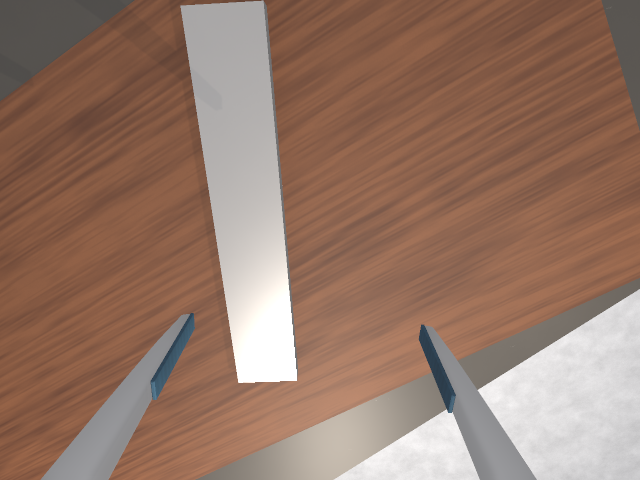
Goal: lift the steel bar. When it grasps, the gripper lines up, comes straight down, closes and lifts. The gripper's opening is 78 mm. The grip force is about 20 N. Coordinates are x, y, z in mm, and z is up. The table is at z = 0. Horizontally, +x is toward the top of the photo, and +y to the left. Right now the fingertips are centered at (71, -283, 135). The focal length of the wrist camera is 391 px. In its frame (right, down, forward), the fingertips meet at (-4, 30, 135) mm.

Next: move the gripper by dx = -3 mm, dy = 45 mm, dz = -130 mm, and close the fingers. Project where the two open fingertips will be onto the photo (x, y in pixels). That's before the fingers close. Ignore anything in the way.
(185, 217) and (304, 223)

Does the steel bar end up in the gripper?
Yes
